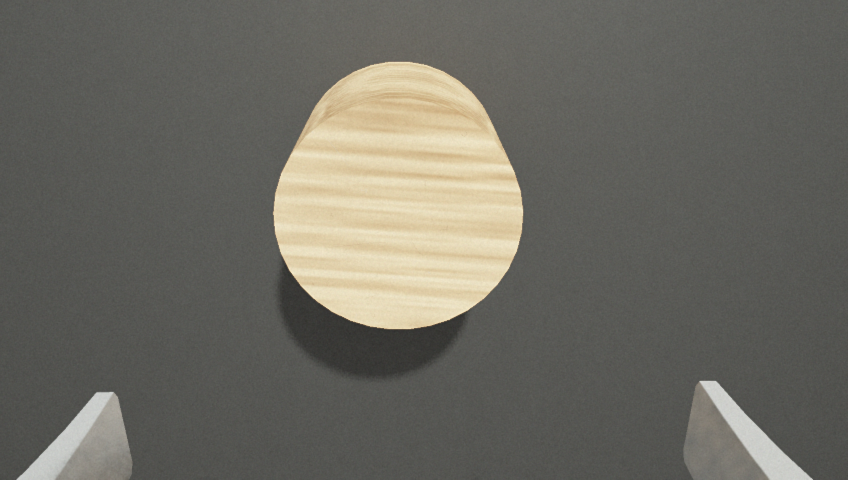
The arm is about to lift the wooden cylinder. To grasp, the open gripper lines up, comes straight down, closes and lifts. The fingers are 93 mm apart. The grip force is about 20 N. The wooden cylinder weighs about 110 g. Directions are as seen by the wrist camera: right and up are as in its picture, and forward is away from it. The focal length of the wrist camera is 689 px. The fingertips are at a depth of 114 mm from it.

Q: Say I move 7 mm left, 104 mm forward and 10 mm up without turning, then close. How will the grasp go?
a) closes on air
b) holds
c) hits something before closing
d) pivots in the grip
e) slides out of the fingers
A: e
